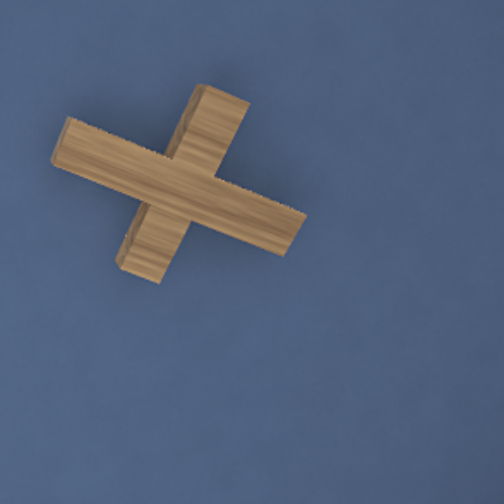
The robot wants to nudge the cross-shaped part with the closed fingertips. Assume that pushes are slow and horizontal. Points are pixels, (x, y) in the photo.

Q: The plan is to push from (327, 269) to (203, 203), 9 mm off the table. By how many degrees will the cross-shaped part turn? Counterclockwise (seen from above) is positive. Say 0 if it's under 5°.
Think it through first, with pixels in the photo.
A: In the photo, it goes mostly left.
The center of mass is at (177, 187).
The push's line passes through the center of mass.
Pushing left, through the center of mass, slides it with almost no turn.
Answer: 0
